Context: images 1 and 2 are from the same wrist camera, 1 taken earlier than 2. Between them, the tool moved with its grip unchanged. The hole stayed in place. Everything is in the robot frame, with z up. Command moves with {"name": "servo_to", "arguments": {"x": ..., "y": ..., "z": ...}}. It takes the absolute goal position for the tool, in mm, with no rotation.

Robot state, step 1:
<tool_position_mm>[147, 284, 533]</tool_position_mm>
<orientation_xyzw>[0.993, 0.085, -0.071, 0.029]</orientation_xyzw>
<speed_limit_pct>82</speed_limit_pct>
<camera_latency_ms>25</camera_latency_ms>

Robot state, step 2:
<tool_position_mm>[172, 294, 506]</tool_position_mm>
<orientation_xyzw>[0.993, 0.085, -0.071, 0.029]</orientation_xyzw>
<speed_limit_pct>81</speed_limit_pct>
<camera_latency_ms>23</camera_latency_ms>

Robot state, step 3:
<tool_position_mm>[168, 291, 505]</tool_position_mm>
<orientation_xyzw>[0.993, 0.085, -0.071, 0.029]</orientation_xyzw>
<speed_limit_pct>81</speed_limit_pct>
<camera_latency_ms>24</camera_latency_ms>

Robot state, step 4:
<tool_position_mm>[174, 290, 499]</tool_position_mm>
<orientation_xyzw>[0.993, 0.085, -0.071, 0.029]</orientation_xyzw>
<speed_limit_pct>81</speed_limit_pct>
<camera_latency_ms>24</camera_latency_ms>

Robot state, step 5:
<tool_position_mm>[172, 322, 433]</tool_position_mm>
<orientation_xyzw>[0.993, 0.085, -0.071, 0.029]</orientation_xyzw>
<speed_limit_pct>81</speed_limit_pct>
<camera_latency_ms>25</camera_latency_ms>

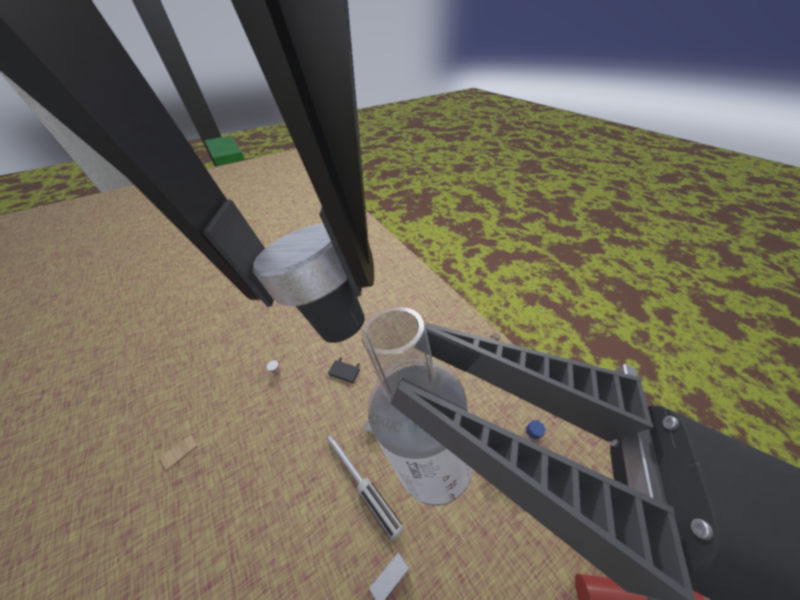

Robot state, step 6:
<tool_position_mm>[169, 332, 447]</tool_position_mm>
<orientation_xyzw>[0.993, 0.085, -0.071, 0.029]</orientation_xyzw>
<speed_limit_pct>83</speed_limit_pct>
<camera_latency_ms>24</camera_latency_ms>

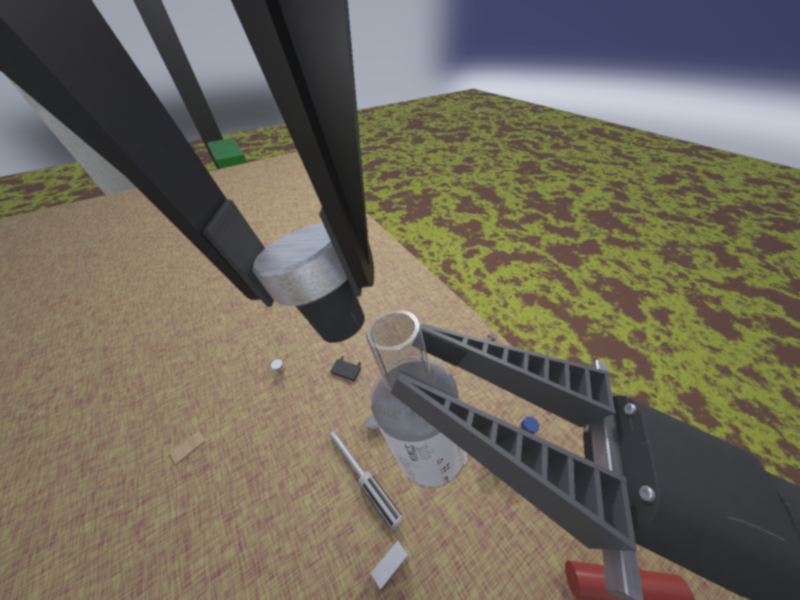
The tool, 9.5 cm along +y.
{"name": "servo_to", "arguments": {"x": 169, "y": 427, "z": 447}}
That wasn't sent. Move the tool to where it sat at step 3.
{"name": "servo_to", "arguments": {"x": 168, "y": 291, "z": 505}}
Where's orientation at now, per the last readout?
[0.993, 0.085, -0.071, 0.029]
